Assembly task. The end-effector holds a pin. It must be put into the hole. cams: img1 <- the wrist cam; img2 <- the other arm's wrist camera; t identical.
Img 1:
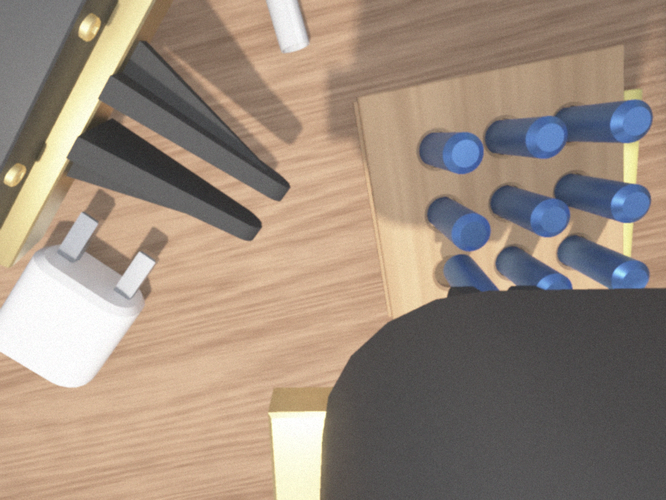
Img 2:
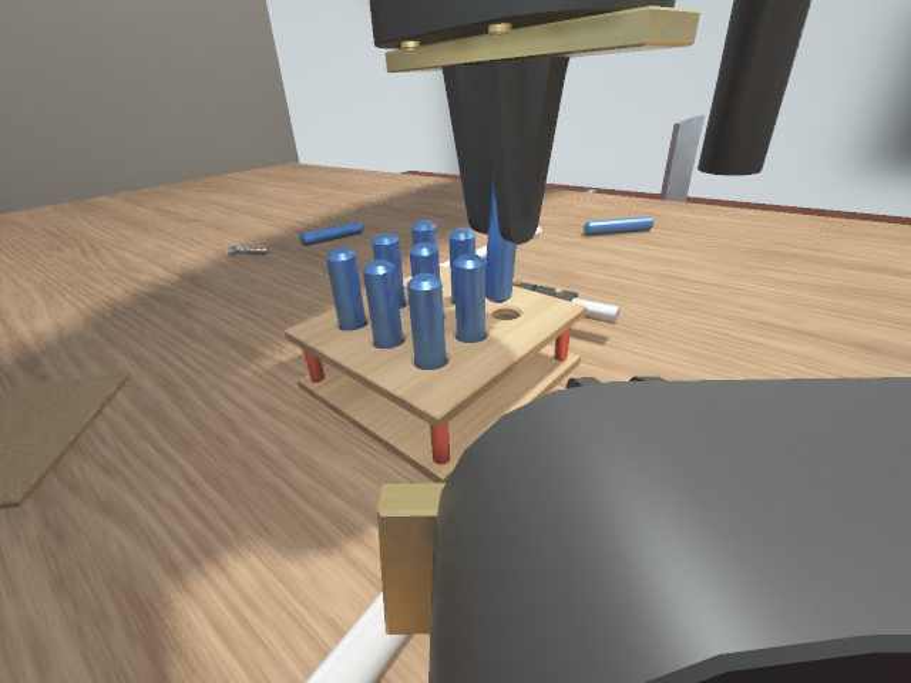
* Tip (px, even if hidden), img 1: (457, 266)
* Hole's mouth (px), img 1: (451, 273)
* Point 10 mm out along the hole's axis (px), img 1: (461, 284)
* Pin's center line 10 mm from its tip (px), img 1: (469, 281)
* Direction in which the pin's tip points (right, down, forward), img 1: [-0.03, -0.38, 0.93]
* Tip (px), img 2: (497, 299)
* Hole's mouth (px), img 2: (505, 312)
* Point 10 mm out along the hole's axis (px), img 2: (506, 286)
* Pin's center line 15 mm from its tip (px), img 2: (500, 256)
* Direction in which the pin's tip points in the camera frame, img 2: [-0.03, 0.91, 0.42]
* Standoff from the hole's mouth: 6 mm
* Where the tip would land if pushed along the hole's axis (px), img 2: (497, 316)
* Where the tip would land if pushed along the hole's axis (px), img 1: (451, 260)
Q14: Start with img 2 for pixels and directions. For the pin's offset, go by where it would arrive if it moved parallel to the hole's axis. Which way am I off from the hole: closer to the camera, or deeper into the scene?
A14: Closer to the camera.
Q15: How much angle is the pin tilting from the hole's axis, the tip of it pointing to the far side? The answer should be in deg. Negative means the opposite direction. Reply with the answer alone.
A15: -6
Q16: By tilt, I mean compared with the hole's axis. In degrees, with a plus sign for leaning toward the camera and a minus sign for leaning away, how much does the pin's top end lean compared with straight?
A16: -6°
